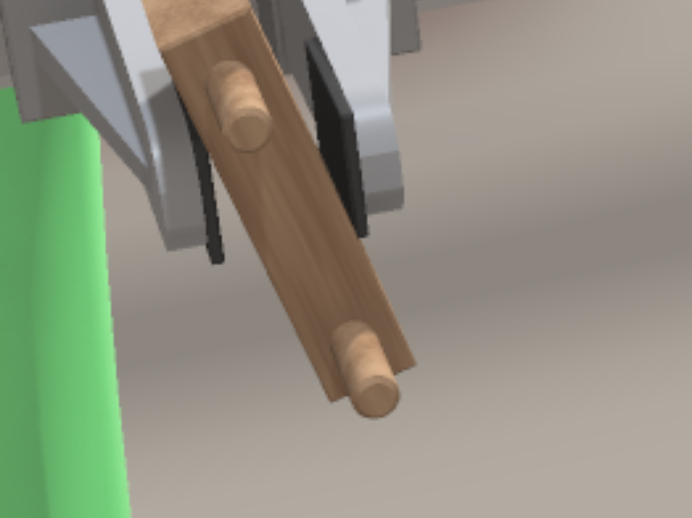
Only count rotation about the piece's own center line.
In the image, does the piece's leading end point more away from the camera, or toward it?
Toward

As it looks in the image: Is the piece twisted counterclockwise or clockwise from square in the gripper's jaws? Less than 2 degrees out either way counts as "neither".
Counterclockwise
